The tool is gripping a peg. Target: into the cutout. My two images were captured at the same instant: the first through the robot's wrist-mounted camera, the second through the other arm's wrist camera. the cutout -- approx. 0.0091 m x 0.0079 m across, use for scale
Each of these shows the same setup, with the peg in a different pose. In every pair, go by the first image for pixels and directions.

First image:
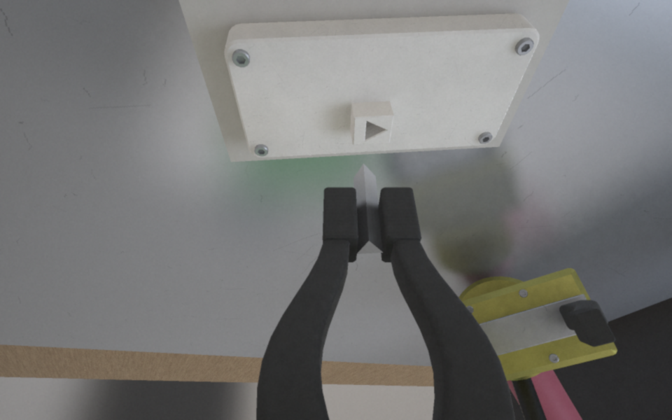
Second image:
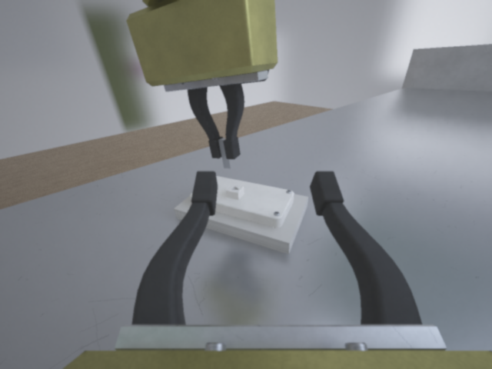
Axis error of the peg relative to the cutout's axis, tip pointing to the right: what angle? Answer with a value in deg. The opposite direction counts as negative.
+5
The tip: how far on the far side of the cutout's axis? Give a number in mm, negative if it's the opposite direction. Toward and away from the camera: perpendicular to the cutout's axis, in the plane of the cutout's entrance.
-2.8
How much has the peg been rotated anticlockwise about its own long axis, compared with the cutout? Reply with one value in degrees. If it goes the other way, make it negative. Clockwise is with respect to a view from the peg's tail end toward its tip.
-24
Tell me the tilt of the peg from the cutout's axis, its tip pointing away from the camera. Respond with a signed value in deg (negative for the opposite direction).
+1
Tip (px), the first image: (364, 172)
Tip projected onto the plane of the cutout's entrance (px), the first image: (356, 128)

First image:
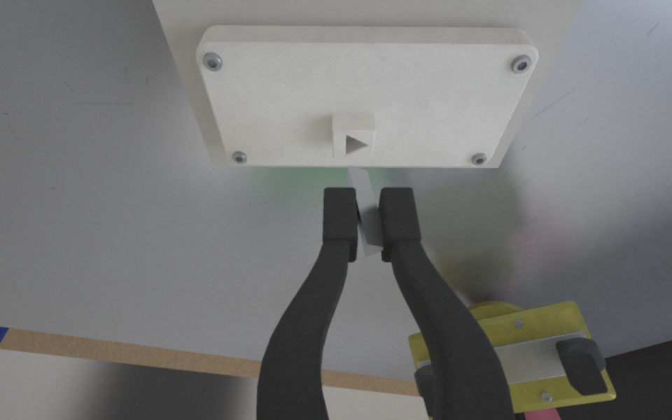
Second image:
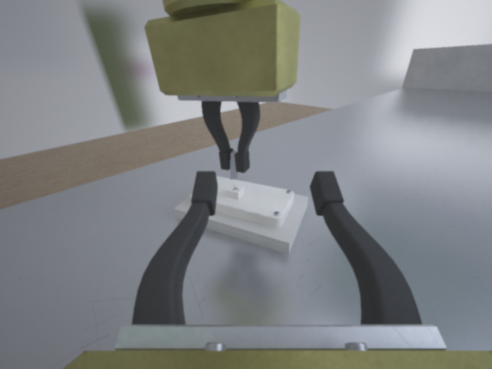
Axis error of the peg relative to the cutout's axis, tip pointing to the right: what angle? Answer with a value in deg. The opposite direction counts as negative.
-9
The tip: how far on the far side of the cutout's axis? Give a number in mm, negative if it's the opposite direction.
+0.4
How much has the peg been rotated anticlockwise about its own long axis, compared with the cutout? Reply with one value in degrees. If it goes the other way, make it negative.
0
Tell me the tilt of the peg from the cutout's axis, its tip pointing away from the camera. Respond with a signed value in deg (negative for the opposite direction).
-3
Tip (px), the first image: (354, 171)
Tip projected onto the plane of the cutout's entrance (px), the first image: (353, 146)

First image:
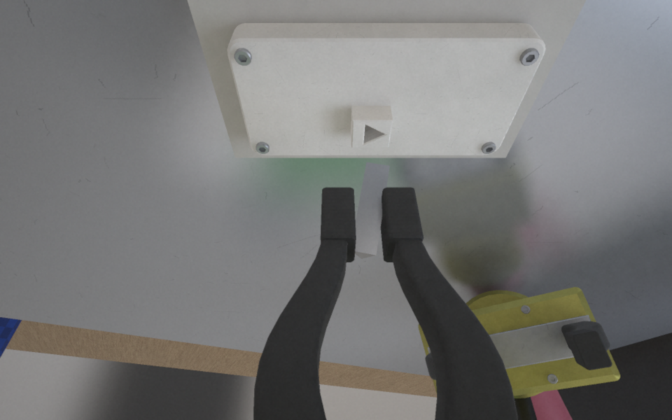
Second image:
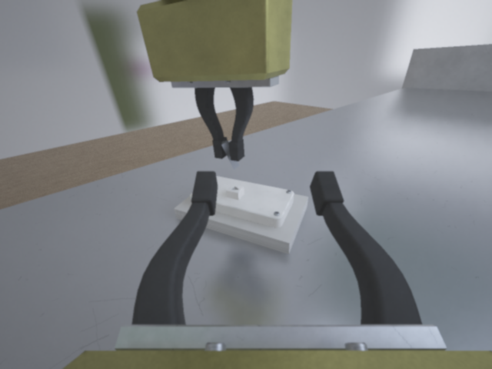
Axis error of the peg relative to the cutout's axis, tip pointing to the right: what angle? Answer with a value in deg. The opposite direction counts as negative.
+13
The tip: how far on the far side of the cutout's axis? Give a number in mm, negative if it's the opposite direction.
-5.3
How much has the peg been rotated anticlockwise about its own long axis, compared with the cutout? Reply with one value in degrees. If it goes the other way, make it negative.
+29
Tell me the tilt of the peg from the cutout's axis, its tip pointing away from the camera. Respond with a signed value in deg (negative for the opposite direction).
-13
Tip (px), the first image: (377, 167)
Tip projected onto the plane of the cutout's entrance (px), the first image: (372, 123)

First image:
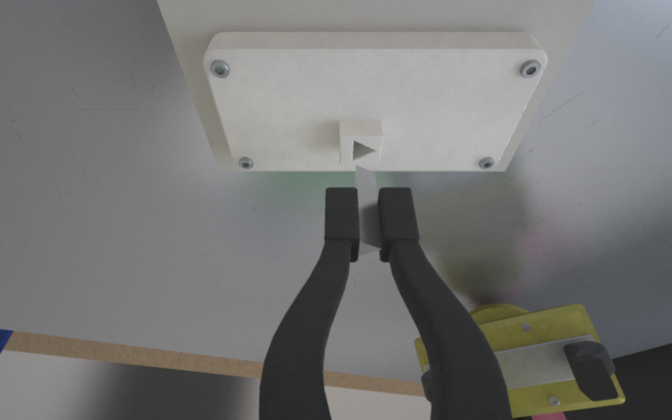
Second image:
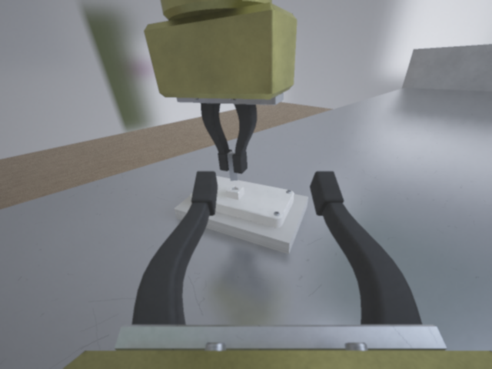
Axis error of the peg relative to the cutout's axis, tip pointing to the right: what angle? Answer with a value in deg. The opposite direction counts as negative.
0
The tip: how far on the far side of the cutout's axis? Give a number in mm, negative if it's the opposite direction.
0.0
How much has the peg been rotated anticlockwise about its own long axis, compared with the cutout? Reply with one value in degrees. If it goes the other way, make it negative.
0
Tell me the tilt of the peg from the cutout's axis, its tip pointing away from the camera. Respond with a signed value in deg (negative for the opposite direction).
0
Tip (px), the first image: (361, 172)
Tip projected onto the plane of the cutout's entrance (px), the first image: (360, 151)
